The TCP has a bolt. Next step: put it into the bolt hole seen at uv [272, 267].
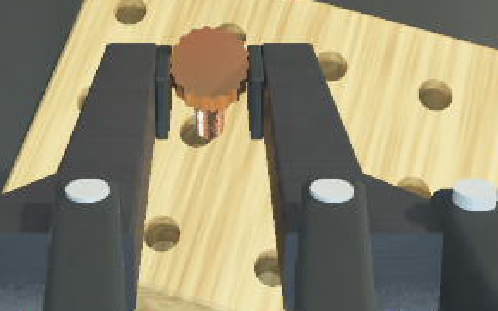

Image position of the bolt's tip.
x=209, y=126

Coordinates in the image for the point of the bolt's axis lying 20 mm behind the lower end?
x=209, y=74

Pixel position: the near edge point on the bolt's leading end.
x=208, y=139

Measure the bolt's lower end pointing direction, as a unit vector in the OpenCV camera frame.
[0.00, 0.50, 0.86]

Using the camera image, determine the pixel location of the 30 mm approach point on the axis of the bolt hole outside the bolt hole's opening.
x=283, y=207

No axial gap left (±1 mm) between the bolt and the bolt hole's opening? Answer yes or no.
No

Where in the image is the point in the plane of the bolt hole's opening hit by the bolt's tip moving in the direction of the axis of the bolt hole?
x=209, y=147

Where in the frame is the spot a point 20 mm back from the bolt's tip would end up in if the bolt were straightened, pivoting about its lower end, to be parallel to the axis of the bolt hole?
x=209, y=73

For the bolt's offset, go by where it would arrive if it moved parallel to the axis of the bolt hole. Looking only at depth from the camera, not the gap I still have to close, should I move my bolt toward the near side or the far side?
Toward the near side.

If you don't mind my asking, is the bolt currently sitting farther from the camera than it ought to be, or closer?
farther

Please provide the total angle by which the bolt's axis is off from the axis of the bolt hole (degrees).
0°
